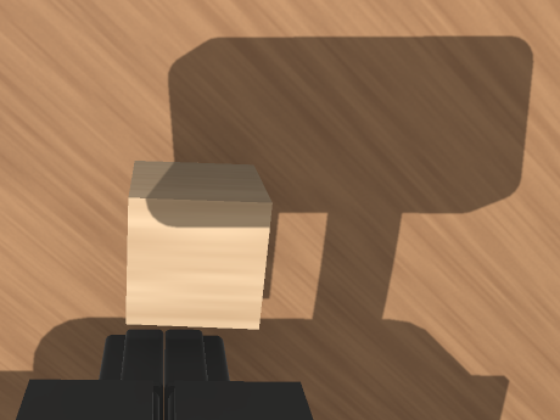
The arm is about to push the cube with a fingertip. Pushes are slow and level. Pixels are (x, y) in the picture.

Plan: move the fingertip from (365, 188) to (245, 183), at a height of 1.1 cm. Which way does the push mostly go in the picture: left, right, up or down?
left

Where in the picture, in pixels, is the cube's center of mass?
(193, 240)

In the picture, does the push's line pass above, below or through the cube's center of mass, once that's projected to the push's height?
Above it

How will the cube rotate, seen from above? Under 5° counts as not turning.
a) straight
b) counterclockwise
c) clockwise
b
